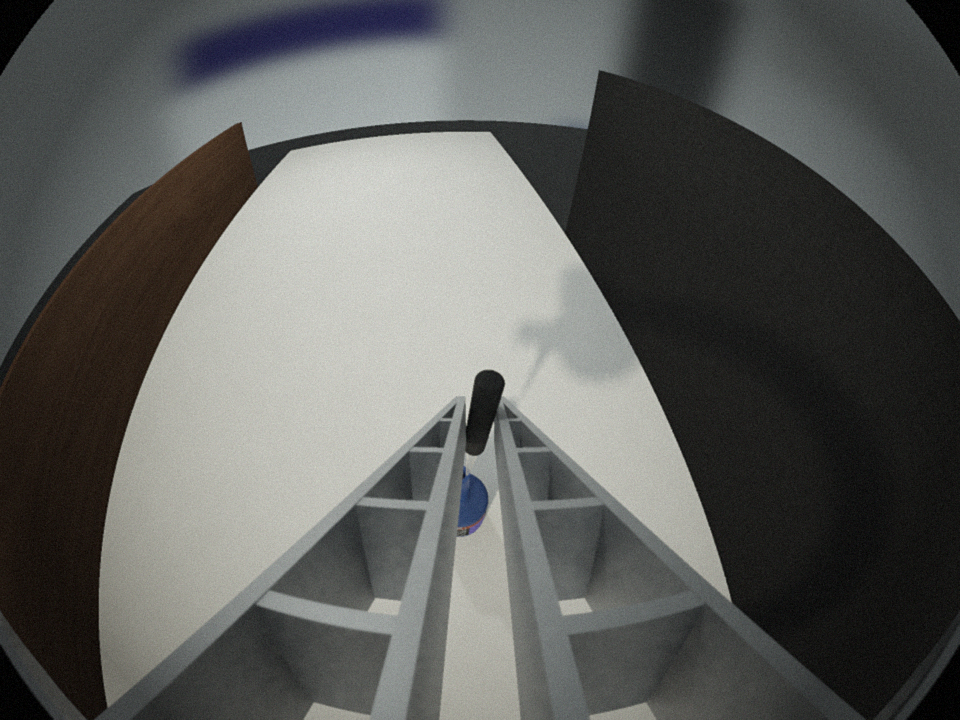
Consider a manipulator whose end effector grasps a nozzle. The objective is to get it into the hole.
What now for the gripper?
Tilt the nozzle's rear end 3 degrees left, pivoting on its tip. Move the nozzle 3.8 mm left and 1.9 mm farther from the camera. Then push it straight in.

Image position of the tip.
[466, 474]

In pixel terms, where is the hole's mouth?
[459, 474]

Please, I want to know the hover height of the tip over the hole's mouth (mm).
5.6

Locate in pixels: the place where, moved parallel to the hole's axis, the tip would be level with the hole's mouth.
[466, 478]
